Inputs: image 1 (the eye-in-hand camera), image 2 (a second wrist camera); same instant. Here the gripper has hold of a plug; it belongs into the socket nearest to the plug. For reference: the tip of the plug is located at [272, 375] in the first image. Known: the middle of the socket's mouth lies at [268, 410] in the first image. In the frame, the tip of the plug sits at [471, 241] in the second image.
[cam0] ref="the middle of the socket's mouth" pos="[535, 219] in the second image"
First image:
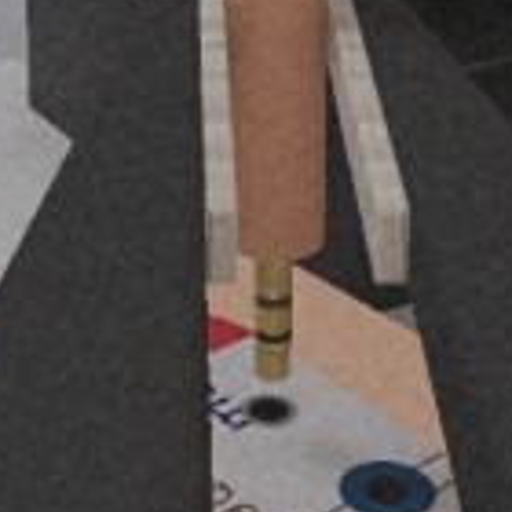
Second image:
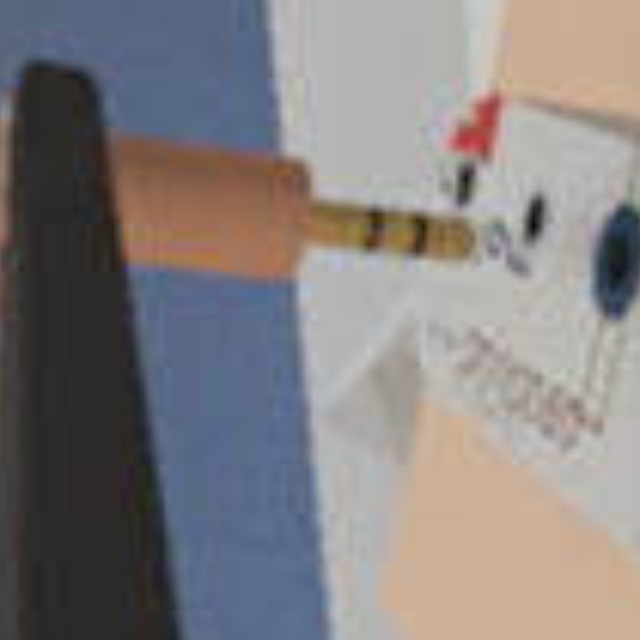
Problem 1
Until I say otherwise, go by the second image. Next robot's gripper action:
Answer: Shift the plug 2.4 mm up in the image and 2.5 mm away from the camera. Then push it straight in.
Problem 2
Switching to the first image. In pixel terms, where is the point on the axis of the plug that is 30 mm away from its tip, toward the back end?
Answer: [274, 70]
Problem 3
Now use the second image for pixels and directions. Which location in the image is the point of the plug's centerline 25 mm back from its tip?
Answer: [147, 200]
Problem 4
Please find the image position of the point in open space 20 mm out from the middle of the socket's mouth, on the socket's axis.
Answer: [283, 179]
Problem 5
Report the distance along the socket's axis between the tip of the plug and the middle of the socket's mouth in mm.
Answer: 5.7 mm
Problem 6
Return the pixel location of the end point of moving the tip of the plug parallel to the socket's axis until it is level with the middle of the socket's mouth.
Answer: [543, 253]
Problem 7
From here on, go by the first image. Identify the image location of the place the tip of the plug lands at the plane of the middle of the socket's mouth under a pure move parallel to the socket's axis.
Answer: [271, 431]
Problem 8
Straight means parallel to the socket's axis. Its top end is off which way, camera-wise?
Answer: Toward the camera.
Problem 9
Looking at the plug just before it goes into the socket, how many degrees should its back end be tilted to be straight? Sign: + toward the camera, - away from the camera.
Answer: -2°
